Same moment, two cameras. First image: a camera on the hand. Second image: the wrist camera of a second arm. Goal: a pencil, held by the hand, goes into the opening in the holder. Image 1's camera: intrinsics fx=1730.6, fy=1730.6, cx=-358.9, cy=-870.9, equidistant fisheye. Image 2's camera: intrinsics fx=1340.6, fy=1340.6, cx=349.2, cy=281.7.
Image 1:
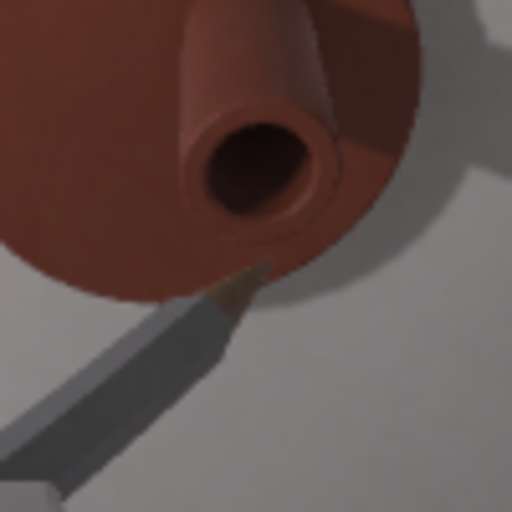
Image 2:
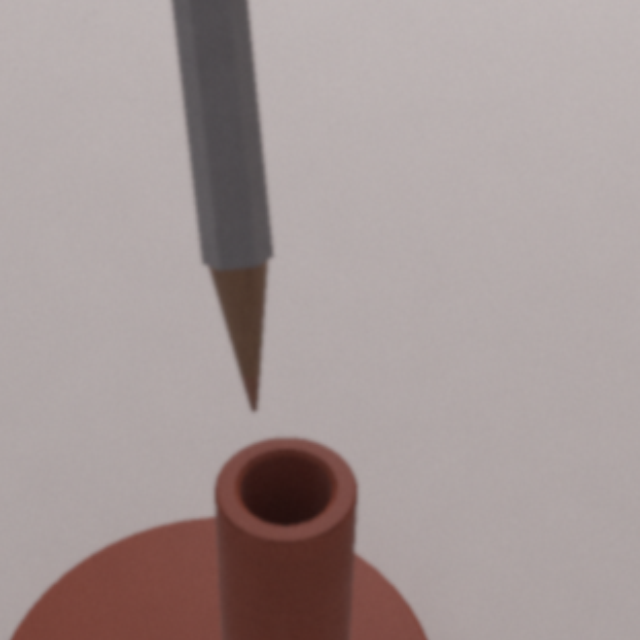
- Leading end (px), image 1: (270, 260)
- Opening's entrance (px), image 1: (260, 173)
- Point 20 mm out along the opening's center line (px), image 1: (267, 255)
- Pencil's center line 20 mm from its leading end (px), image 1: (173, 348)
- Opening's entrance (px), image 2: (286, 486)
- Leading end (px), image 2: (254, 410)
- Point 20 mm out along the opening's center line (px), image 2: (286, 351)
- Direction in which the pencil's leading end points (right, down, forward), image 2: [0.08, 0.96, 0.28]
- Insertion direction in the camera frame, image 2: [-0.03, 0.77, 0.64]
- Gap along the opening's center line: 13.3 mm
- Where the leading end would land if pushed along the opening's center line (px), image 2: (256, 498)
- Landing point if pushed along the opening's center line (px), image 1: (265, 206)
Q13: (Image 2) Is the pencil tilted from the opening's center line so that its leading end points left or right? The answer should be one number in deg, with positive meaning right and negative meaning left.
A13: 5
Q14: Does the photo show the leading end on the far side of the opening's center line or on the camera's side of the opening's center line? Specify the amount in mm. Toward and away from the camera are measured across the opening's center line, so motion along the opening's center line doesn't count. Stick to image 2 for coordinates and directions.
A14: 1.6 mm to the camera's side
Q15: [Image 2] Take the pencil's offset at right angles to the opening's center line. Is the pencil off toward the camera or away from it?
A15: toward
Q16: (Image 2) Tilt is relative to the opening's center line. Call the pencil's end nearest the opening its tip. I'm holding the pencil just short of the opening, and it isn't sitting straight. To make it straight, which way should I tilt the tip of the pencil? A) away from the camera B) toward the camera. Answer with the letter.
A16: A
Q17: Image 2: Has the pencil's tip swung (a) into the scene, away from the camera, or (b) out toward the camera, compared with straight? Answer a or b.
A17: b
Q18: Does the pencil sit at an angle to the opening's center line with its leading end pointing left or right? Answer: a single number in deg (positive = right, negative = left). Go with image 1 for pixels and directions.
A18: 24
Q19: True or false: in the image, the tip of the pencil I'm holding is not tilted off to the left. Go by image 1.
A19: True
